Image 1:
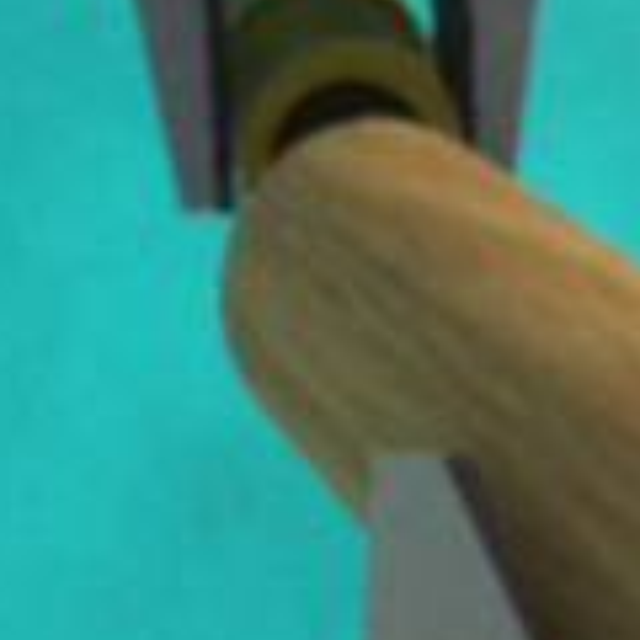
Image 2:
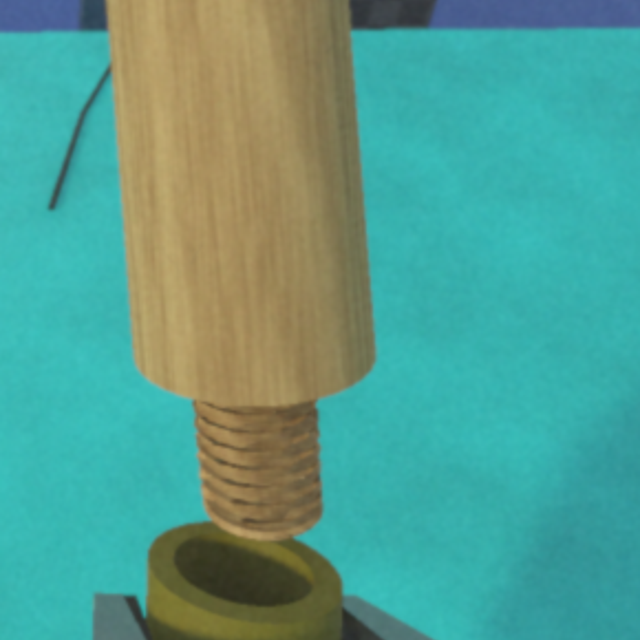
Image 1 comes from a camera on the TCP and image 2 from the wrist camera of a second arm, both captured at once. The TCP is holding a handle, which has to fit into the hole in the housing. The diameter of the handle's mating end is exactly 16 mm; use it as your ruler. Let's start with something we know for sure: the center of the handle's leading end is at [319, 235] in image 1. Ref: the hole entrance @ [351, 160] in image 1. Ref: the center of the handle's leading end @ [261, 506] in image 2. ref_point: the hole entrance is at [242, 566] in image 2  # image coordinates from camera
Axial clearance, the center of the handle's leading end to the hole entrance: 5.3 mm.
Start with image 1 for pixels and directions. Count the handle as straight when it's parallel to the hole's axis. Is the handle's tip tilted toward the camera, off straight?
No.
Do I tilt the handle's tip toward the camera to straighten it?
Yes.
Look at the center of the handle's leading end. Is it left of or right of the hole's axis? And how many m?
Left, 0.0054 m
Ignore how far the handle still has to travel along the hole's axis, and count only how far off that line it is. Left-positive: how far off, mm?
5.4 mm
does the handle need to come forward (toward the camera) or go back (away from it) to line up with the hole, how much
forward, 4.7 mm
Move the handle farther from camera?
No
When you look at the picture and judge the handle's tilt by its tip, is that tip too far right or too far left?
The tip is too far left.
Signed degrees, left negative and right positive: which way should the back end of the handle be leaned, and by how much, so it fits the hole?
-10°
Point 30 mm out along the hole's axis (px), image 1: [387, 264]
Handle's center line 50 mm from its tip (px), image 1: [469, 368]
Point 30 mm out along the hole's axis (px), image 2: [251, 339]
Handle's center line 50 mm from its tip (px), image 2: [234, 145]
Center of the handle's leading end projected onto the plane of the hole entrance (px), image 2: [260, 543]
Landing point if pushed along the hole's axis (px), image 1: [314, 217]
